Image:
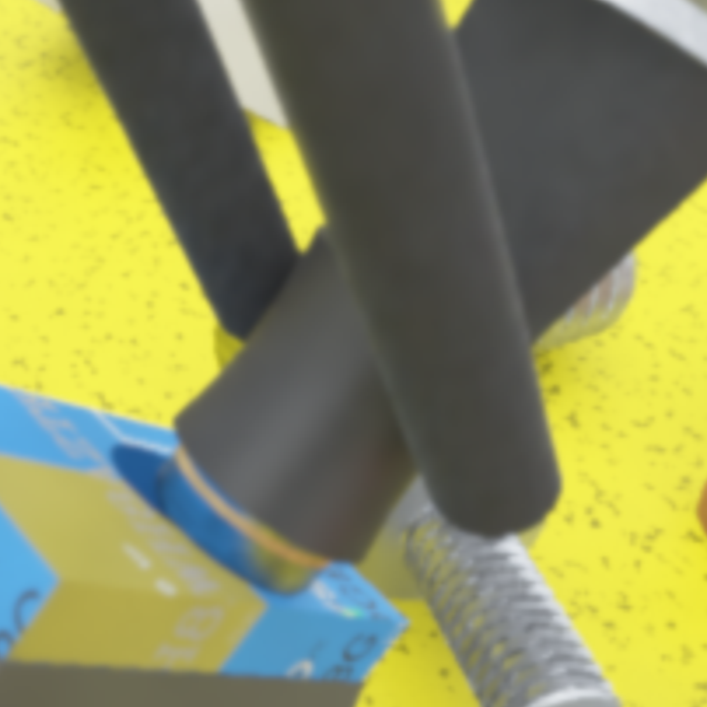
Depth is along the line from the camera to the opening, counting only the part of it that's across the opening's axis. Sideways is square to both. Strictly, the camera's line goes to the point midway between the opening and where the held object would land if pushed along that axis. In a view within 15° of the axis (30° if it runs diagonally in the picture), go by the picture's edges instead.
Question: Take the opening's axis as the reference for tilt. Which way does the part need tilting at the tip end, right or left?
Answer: Right
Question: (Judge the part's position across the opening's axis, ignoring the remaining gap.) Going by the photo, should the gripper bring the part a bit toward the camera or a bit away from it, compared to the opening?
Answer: A bit away from the camera, 3 mm.
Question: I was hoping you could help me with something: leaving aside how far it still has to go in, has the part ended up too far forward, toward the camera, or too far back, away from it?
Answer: forward
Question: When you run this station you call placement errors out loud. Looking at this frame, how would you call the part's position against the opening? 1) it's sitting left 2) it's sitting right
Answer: 2
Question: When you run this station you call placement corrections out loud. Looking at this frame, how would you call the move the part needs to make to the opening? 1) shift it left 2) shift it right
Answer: 1
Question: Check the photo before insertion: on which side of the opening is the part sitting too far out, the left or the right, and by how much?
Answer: The right, 5 mm
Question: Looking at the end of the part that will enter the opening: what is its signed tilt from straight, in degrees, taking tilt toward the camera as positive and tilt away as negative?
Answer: -2°
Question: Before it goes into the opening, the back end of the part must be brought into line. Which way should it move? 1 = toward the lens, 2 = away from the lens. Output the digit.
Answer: 2
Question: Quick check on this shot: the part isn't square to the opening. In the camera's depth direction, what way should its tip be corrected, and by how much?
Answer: Toward the camera, 2°
